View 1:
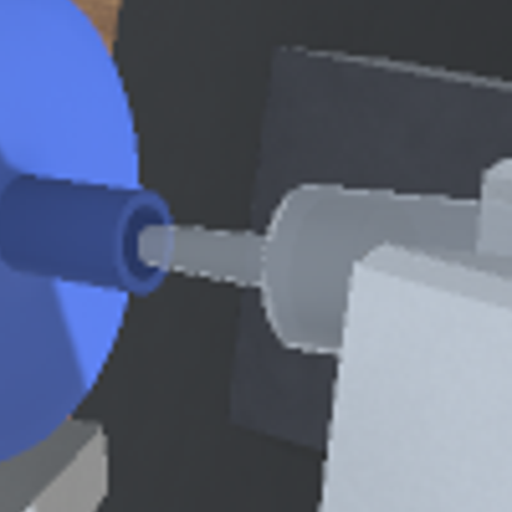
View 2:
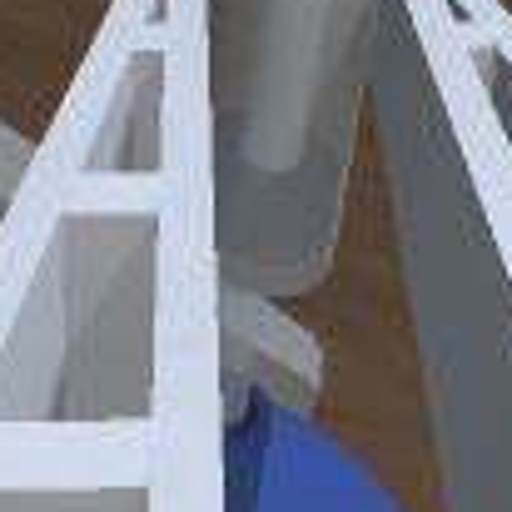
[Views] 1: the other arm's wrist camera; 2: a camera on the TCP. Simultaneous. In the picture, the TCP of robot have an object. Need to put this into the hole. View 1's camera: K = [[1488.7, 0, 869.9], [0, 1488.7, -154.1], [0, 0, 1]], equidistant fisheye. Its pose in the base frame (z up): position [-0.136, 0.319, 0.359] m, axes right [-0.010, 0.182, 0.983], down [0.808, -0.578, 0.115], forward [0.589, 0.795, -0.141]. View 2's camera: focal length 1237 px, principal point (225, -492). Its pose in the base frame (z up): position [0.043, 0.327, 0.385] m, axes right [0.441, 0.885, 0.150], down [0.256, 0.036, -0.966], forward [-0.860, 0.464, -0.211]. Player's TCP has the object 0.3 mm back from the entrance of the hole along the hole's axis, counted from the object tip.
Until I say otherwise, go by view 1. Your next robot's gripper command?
It's lined up and straight, so guide it straight in.

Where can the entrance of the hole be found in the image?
(144, 242)

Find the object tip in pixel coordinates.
(149, 244)

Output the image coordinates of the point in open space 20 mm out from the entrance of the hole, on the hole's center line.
(330, 268)

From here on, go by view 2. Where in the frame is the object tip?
(223, 406)

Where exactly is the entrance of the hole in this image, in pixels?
(220, 407)

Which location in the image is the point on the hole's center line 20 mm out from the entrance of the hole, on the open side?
(256, 205)

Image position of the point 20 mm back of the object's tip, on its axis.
(259, 204)

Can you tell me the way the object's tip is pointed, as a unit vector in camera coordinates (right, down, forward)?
[-0.16, 0.98, 0.10]

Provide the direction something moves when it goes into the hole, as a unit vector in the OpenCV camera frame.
[-0.16, 0.98, 0.10]

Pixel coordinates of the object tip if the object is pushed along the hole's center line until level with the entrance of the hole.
(223, 409)

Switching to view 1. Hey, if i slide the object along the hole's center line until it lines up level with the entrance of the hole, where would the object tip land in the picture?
(146, 243)
